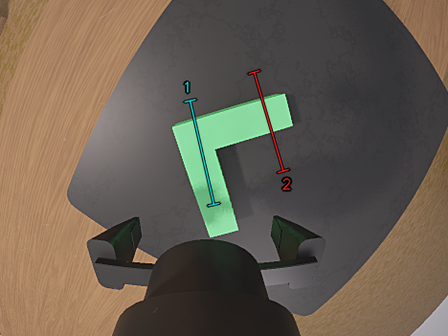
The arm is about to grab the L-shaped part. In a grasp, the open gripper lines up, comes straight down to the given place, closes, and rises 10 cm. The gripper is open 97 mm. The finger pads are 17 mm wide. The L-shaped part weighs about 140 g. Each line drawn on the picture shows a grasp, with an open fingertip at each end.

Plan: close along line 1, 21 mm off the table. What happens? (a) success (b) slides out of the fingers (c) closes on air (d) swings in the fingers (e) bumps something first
e
